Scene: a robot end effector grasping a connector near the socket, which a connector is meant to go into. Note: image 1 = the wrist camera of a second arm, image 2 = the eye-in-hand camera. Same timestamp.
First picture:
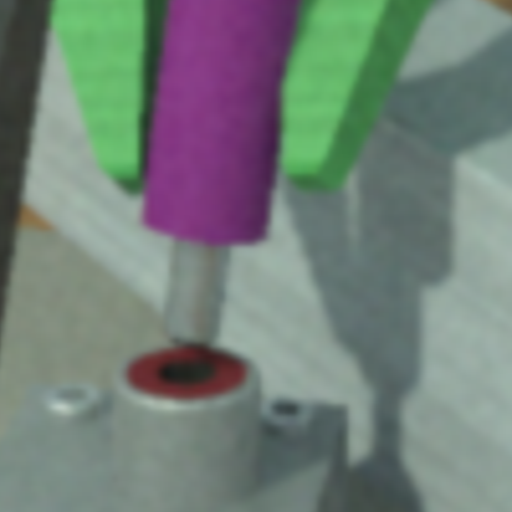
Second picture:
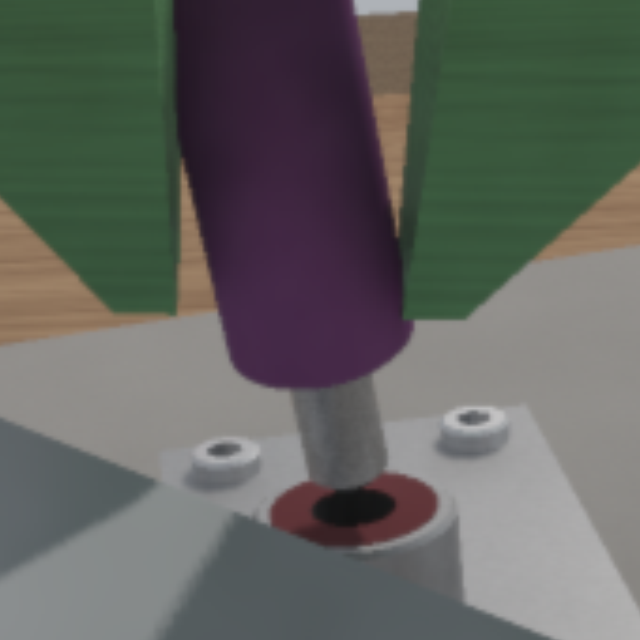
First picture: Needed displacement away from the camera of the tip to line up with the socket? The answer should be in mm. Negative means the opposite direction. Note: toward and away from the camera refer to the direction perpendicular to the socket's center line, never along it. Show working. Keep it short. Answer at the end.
The first picture: tip at (188, 342), socket at (186, 373)
The second picture: tip at (349, 473), socket at (353, 507)
Let g be the gap along the axis, d the offset away from the first picture's camera, and s the offset to the right in the first picture
s ≈ 0.2 mm
In the first picture it looks 2.9 mm out along the axis: 0.9 g + 0.43 d = 2.9
In the second picture it looks 2.3 mm out along the axis: 0.9 g - 0.42 d - 0.12 s = 2.3
Solving: g = 2.9 mm, d = 0.7 mm
Final answer: -0.7

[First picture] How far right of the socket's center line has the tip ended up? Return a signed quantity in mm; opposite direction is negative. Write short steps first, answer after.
Tip at (188, 342), socket at (186, 373)
Gap along the axis ≈ 2.9 mm
Pushed straight in, it lands at (189, 369)
Its miss has a component of 2.4 px right
Scale that way ≈ 10.63 px/mm
Offset = 2.4 / 10.63 = 0.2 mm
Final answer: 0.2

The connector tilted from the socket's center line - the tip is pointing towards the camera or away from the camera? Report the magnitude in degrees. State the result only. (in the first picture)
towards, 9°
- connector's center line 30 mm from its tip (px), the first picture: (231, 30)
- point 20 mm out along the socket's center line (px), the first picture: (184, 175)
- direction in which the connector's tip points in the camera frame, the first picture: [-0.14, 0.98, 0.13]
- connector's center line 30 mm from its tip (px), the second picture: (265, 72)
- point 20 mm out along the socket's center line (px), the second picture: (326, 226)
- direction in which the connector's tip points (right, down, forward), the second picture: [0.19, 0.87, 0.45]
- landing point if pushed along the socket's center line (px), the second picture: (353, 512)
